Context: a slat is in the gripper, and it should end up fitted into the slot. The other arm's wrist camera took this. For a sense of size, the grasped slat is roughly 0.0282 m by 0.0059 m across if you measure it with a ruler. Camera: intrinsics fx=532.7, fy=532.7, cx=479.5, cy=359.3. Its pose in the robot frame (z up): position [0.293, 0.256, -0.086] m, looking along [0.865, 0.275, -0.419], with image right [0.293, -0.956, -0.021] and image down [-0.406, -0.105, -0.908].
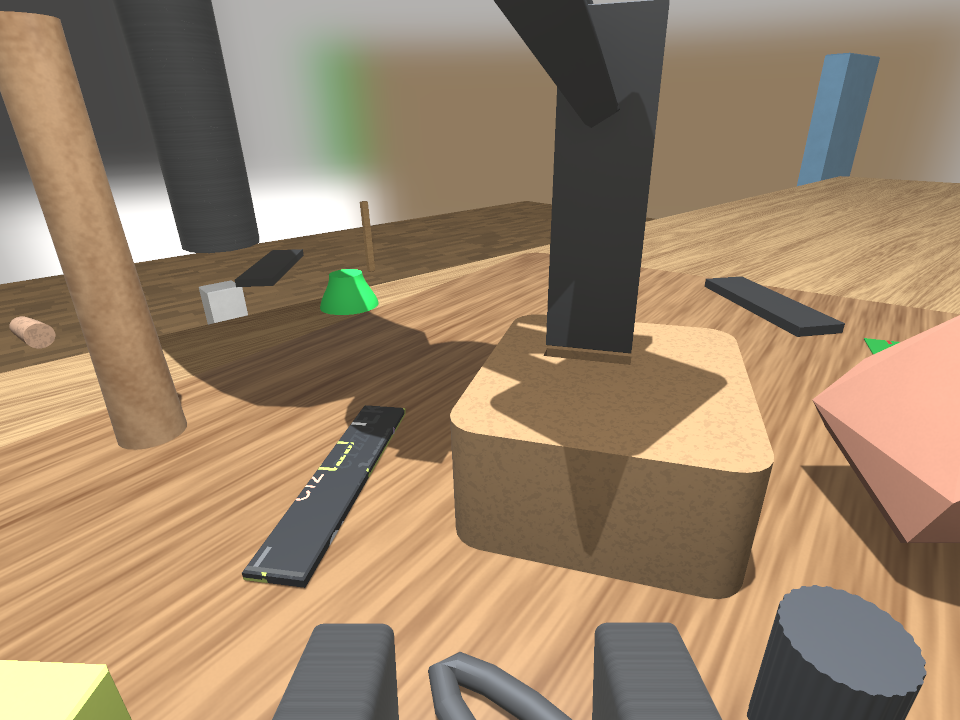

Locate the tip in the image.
[588, 346]
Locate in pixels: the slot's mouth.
[587, 356]
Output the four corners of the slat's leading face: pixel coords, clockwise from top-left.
[548, 339], [632, 347], [631, 353], [545, 345]
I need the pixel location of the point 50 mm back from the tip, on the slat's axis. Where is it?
[600, 192]
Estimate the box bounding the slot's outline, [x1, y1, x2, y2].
[543, 348, 631, 364]
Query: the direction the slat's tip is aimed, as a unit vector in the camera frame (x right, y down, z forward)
[0.01, 0.93, 0.37]
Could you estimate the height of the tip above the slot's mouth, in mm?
4.3 mm
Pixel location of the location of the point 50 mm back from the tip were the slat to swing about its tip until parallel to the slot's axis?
[599, 193]
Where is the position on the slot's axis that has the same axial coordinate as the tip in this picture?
[587, 344]
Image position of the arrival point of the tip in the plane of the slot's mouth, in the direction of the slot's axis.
[587, 357]
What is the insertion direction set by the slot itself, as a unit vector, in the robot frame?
[0.00, 0.00, -1.00]
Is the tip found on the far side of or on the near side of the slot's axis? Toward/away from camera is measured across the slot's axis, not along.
Near side
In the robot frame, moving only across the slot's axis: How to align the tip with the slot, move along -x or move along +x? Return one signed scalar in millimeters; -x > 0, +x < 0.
-1.4
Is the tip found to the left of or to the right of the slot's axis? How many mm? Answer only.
Right, 0.3 mm
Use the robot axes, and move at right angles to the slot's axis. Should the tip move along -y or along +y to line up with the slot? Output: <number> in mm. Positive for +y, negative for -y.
+0.4
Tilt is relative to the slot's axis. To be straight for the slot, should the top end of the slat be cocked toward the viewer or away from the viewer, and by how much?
Toward the viewer, 3°
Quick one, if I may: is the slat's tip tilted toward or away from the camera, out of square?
Toward
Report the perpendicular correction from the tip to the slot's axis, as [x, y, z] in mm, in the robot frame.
[1.4, 0.4, 0.0]
